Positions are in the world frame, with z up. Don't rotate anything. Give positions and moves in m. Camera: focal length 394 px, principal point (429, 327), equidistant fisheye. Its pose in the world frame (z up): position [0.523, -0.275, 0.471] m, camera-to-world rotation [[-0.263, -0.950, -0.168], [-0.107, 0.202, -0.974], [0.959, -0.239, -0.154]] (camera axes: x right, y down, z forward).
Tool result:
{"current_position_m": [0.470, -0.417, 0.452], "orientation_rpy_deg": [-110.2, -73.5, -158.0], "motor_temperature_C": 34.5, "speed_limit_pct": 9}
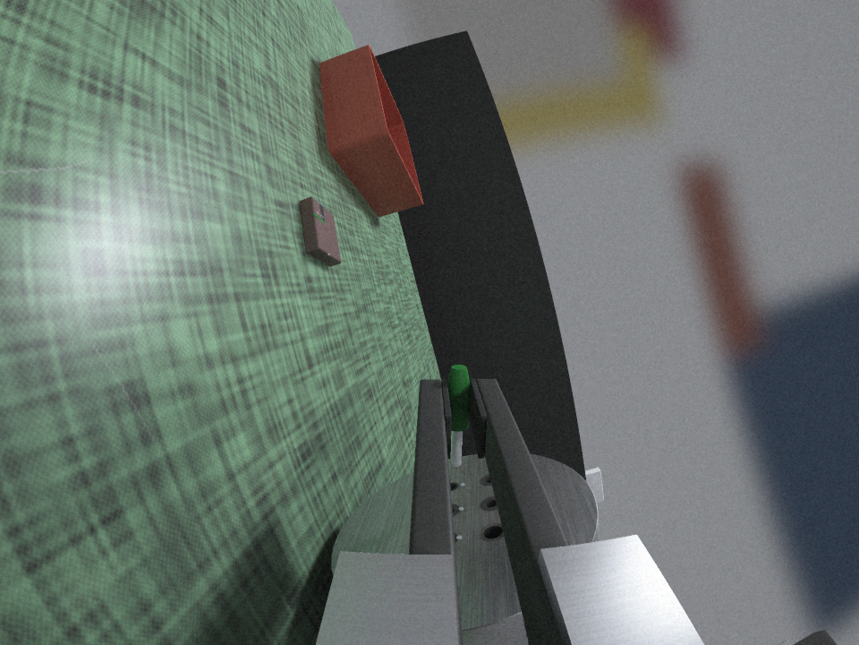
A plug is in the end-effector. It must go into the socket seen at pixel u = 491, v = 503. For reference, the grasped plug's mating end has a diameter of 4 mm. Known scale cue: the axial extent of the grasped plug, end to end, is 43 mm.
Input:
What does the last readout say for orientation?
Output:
[-110.2, -73.5, -158.0]
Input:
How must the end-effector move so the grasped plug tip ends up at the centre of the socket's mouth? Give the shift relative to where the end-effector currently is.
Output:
[-0.014, 0.013, 0.012]
